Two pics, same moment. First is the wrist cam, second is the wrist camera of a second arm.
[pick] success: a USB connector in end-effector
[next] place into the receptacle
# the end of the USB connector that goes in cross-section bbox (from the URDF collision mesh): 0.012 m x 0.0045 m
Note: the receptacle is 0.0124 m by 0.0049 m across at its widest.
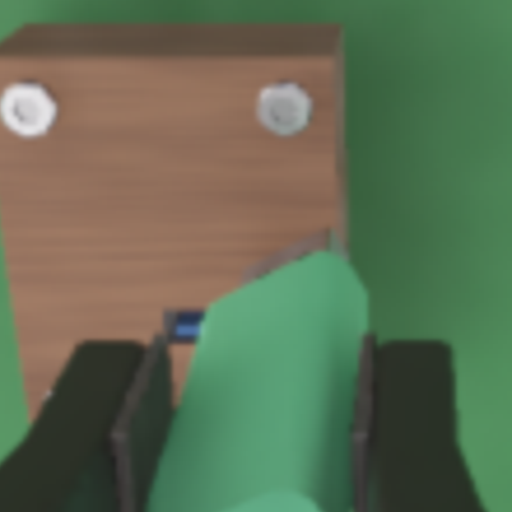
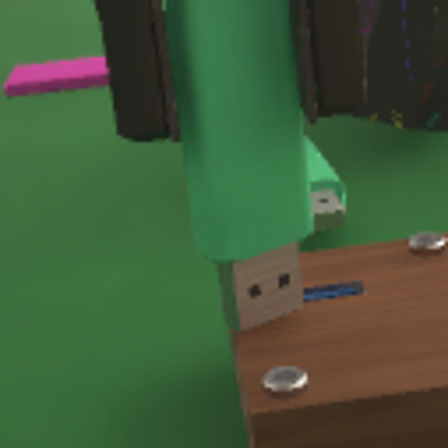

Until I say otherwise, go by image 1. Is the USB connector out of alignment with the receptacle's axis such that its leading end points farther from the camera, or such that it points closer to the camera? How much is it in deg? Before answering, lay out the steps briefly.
If it were straight, the USB connector would be seen about 24° from end-on
It's seen about 27° from end-on
Its back end leans 27 - 24 = 3° farther from the camera, so its leading end points closer to the camera
So: Closer, 3°
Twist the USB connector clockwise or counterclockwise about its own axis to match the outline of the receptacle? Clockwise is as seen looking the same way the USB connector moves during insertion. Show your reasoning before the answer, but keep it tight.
Across its leading end, its midline runs from (252, 283) to (340, 240)
Matched to the receptacle, that would run from (245, 262) to (346, 261)
So it's rolled about 28° counterclockwise
So: Clockwise
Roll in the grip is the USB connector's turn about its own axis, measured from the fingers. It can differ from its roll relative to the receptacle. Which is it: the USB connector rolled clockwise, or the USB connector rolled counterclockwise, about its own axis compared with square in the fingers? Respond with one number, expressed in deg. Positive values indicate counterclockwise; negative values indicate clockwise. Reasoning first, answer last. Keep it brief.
Across its leading end, its midline runs from (252, 283) to (340, 240)
Square in the fingers, that would run from (245, 262) to (346, 261)
So it's rolled about 28° counterclockwise
So: 28
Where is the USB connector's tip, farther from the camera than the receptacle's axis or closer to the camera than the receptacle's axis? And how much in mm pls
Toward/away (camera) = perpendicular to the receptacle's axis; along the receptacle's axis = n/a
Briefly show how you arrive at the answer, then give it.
Image 1: leading end at (296, 261), receptacle at (214, 327)
Image 2: leading end at (265, 316), receptacle at (325, 292)
Let g be the gap along the axis, d the offset away from image 1's camera, and s the offset to the right in image 1
s ≈ 7.2 mm
In image 1 it looks -10.4 mm out along the axis: 0.46 g + 0.89 d - 0.04 s = -10.4
In image 2 it looks -2.9 mm out along the axis: 0.9 g + 0.43 d + 0.08 s = -2.9
Solving: g = 2.1 mm, d = -12.4 mm
So: Closer, 12.4 mm
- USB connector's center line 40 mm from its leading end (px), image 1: (259, 458)
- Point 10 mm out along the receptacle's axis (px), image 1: (200, 365)
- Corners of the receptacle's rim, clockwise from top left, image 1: (162, 309), (263, 309), (265, 345), (165, 345)
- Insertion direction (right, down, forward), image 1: [0.00, -0.40, 0.92]
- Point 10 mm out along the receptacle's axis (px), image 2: (320, 234)
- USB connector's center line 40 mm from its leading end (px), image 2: (232, 57)
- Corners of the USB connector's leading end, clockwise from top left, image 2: (224, 325), (289, 300), (306, 308), (240, 333)
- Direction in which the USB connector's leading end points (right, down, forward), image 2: [0.13, 0.95, 0.30]
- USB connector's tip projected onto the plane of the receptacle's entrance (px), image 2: (266, 328)
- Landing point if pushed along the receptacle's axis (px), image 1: (297, 255)
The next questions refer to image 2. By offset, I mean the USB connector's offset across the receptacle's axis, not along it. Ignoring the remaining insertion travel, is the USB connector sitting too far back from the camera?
No.
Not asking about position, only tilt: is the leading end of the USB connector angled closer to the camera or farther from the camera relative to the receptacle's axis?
Closer
